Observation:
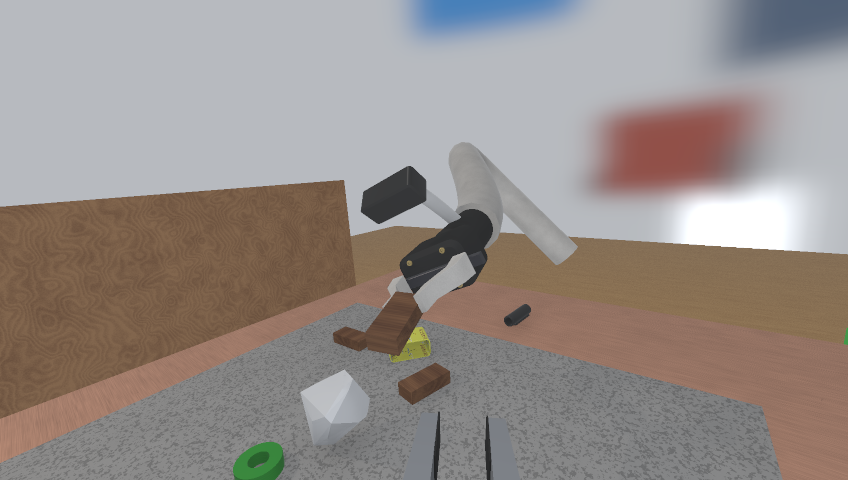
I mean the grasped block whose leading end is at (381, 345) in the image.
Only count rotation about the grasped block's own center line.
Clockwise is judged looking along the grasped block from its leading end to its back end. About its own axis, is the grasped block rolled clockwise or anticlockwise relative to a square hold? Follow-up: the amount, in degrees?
Clockwise, 26°
